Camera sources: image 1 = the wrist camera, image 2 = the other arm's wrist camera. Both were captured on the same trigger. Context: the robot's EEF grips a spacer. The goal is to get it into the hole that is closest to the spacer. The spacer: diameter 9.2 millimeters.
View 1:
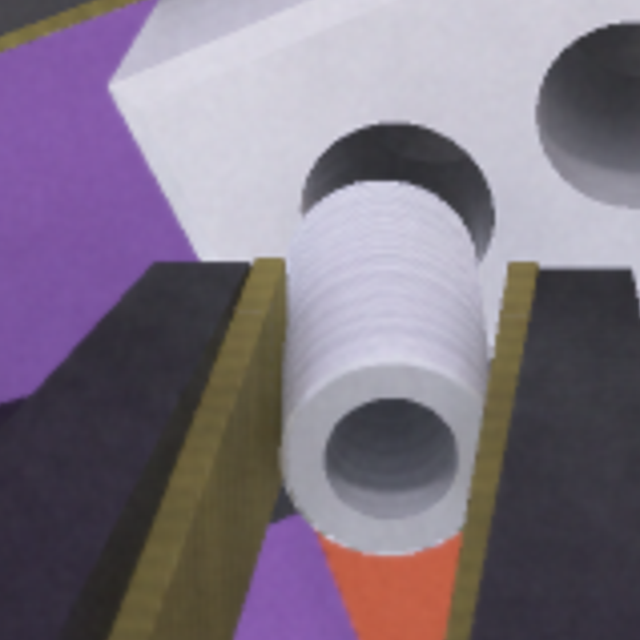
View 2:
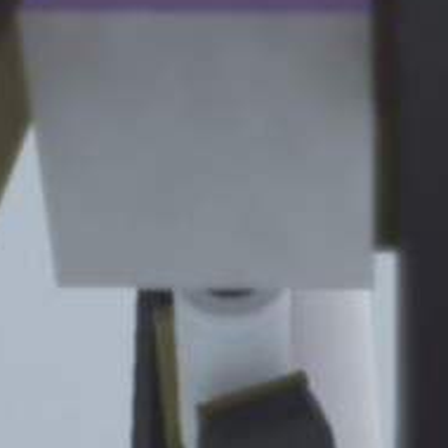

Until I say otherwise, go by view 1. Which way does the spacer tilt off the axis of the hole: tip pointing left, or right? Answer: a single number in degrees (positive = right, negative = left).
-6.6
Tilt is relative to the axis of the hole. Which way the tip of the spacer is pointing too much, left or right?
It points too much to the left.
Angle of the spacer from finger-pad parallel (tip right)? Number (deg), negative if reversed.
-6.9
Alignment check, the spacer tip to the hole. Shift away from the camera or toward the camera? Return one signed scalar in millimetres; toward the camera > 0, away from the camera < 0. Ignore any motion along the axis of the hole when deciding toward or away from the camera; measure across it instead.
0
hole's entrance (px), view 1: (397, 214)
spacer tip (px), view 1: (381, 270)
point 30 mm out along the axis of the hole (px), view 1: (328, 467)
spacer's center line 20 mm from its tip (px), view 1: (390, 443)
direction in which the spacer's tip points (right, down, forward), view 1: [-0.12, -0.38, 0.92]
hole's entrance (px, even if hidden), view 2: (228, 200)
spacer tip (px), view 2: (231, 270)
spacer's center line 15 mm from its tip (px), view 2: (234, 384)
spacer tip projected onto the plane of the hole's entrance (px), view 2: (226, 201)
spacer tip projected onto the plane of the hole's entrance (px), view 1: (395, 218)
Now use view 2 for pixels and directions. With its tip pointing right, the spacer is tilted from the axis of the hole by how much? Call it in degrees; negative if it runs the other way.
1.9
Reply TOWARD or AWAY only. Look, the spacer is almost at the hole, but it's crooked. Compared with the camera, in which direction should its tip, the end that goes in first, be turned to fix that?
AWAY
